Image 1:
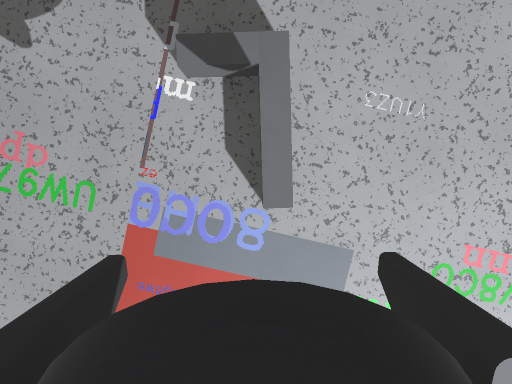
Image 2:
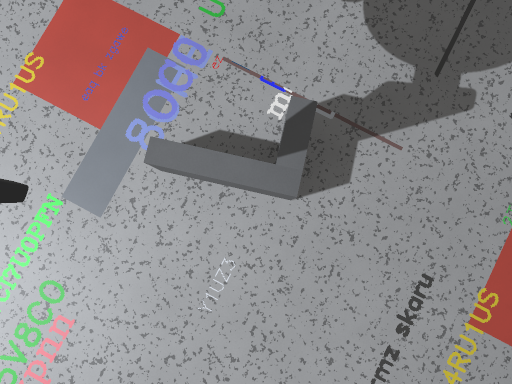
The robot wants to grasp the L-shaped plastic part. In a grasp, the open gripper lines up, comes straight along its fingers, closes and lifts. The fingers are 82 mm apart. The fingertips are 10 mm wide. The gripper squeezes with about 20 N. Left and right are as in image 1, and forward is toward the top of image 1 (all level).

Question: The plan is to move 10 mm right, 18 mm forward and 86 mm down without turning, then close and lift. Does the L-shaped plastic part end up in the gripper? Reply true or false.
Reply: true

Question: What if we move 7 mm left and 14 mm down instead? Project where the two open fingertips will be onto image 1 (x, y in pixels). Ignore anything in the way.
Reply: (118, 256) and (347, 254)

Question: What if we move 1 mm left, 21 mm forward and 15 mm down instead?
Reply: (135, 197) and (364, 195)

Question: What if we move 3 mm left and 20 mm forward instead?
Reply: (116, 204) and (371, 202)
